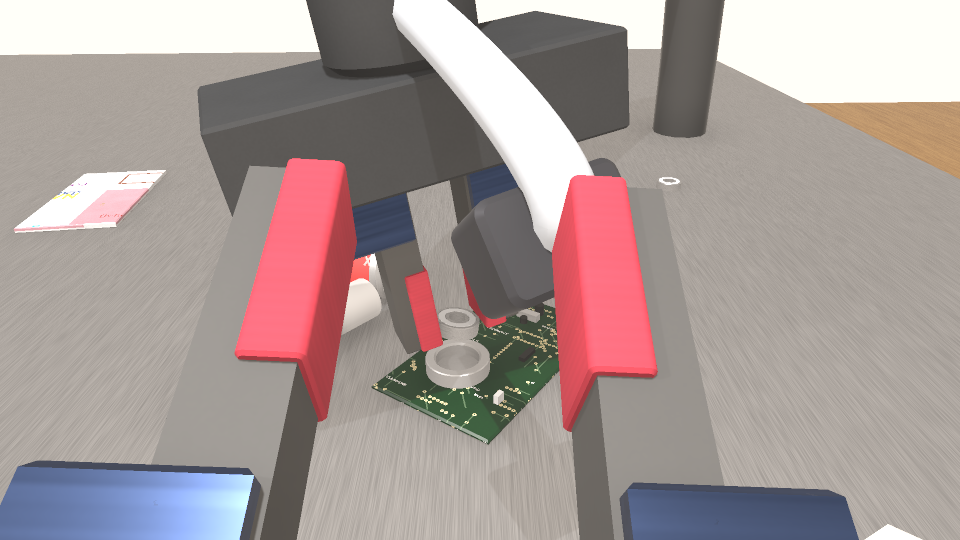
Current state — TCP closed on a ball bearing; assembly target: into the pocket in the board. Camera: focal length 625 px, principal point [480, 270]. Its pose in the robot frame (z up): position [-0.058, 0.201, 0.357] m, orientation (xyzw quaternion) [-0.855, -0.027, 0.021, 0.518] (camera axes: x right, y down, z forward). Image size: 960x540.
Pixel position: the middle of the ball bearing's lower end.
[455, 329]
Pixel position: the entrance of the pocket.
[457, 356]
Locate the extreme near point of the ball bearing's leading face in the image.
[456, 340]
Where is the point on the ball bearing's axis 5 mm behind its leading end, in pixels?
[457, 317]
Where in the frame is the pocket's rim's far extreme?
[457, 343]
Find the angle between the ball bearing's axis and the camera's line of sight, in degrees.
60.2 degrees
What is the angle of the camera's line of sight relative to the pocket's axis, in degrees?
54.6 degrees
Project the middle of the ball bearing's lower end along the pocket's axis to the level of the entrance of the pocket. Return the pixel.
[456, 362]
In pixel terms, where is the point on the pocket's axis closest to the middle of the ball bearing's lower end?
[456, 322]
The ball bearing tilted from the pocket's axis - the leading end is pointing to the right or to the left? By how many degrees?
left, 8.1 degrees
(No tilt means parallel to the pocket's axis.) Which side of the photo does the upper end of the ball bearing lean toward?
The right.
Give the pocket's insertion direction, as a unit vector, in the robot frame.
[0.00, 0.00, -1.00]
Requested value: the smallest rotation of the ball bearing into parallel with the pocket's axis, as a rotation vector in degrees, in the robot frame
[4, -8, 0]
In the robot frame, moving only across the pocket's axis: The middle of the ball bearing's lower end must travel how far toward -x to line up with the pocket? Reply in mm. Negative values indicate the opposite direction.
0.1
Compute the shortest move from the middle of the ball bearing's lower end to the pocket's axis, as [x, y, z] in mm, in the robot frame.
[-0.1, 4.6, 0.0]
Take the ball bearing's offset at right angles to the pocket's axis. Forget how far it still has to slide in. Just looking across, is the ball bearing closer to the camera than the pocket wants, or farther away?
closer
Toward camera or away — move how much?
4.5 mm away from the camera.
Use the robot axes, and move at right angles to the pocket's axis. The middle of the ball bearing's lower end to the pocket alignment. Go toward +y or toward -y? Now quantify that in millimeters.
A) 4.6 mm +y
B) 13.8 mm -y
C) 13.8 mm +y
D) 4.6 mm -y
A
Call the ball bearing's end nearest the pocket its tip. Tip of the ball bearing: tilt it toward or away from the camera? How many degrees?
Away, 2.8°
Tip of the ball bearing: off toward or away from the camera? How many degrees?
Toward, 2.8°
